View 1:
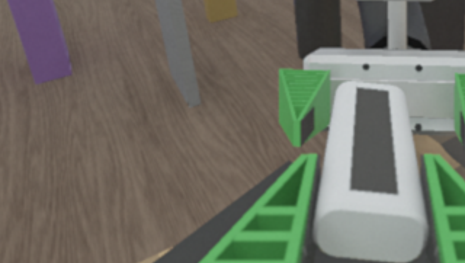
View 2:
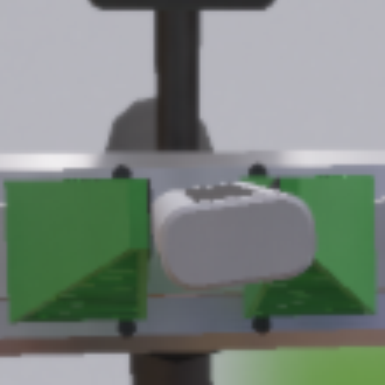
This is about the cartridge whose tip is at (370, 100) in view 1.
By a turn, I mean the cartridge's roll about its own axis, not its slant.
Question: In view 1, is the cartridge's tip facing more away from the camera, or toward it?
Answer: away
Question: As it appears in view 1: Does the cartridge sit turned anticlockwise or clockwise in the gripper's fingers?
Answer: clockwise
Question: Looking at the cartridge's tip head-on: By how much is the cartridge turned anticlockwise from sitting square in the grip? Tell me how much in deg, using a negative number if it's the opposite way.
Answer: 7
